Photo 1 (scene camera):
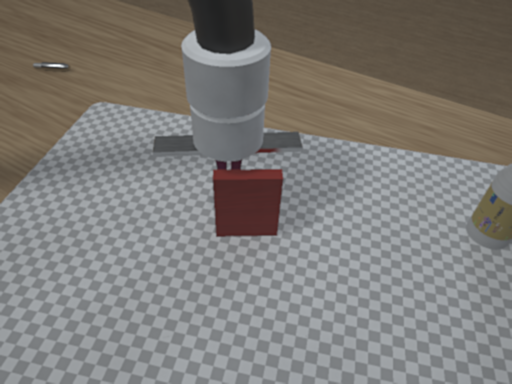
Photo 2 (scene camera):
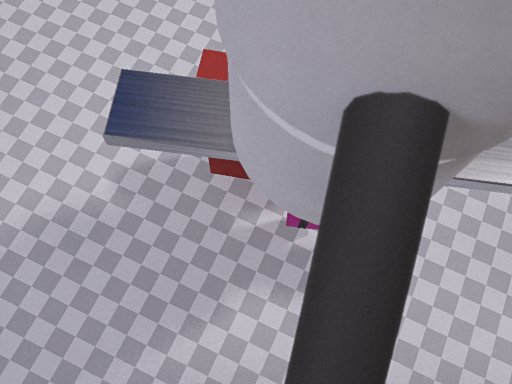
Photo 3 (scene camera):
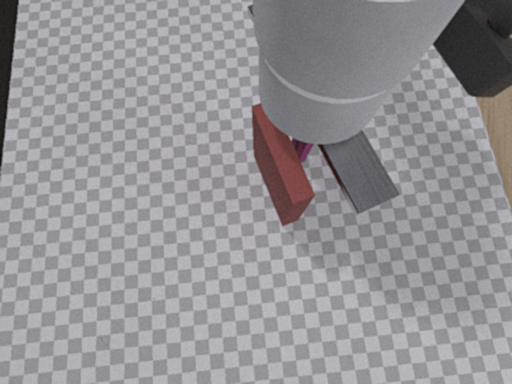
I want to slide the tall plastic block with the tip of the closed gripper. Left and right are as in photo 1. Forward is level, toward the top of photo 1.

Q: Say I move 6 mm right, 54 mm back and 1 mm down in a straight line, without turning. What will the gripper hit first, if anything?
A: The tall plastic block
